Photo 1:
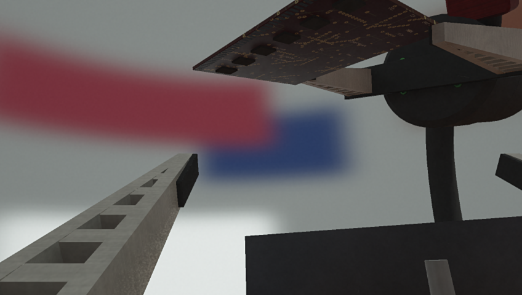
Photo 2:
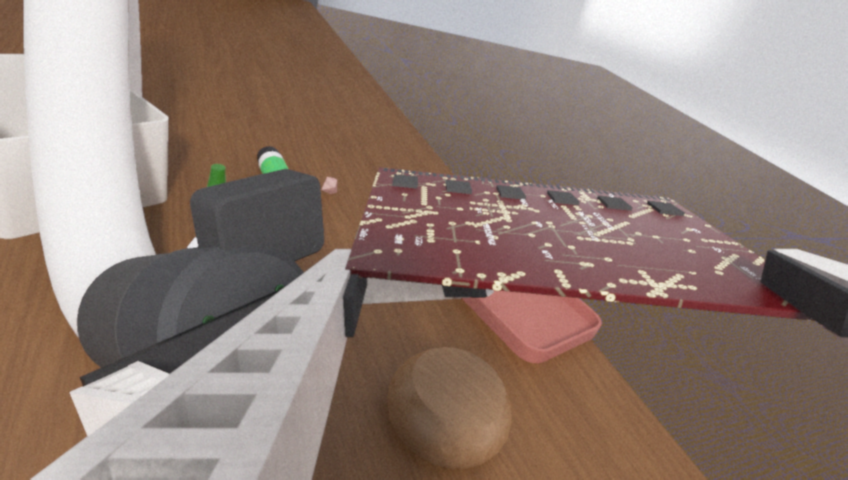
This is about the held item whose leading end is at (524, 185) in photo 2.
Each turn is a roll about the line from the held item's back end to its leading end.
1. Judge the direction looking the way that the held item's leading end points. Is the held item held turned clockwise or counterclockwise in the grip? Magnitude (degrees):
clockwise, 6°
